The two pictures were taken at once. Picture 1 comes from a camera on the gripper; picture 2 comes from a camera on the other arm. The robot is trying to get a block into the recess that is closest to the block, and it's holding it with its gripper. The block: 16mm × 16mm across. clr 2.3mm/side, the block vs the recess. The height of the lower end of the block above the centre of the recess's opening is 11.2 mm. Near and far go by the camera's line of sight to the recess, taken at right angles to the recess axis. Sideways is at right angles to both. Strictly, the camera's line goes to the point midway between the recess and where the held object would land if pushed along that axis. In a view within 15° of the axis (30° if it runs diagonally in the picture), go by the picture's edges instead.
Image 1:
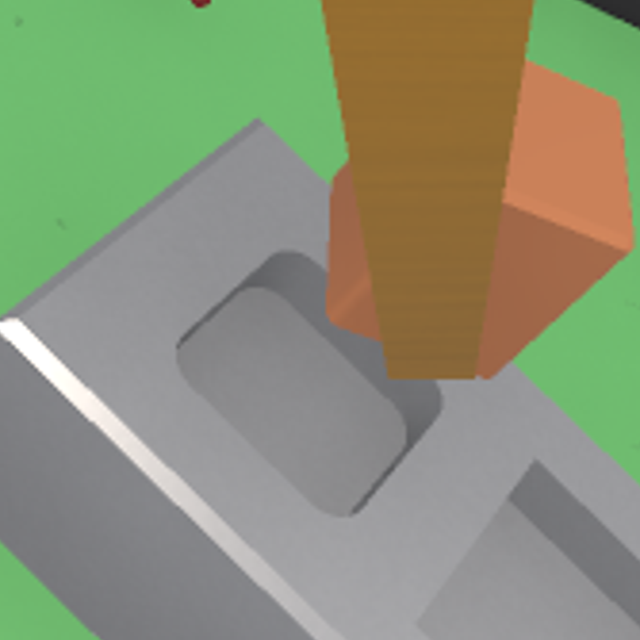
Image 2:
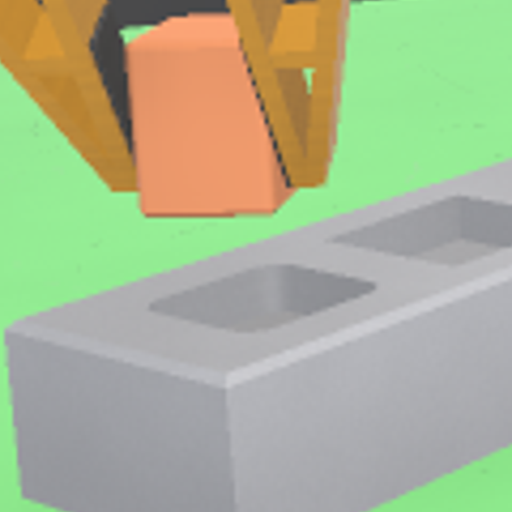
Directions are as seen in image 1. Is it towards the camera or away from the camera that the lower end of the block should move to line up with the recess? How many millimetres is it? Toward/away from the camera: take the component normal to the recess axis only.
4.8 mm towards
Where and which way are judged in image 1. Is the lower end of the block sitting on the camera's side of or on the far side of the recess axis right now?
far side
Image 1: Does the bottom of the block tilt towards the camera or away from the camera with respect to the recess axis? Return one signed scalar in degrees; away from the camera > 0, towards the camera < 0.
0
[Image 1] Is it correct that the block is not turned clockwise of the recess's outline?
Yes
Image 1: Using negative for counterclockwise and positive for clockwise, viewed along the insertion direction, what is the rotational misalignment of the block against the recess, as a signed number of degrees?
-33°
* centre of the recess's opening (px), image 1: [314, 377]
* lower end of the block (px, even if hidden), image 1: [407, 280]
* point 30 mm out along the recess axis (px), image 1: [507, 177]
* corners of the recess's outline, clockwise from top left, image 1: [159, 356], [290, 237], [455, 396], [341, 533]
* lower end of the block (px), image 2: [228, 199]
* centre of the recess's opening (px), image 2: [263, 296]
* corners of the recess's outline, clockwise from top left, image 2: [134, 307], [274, 260], [390, 285], [252, 336]
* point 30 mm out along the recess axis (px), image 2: [242, 47]
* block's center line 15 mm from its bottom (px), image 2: [217, 75]
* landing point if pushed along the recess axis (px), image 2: [236, 290]
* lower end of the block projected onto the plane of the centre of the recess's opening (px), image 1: [342, 348]
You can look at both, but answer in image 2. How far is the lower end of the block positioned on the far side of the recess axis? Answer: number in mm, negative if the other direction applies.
3.7
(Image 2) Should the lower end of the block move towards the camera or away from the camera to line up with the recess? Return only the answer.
towards
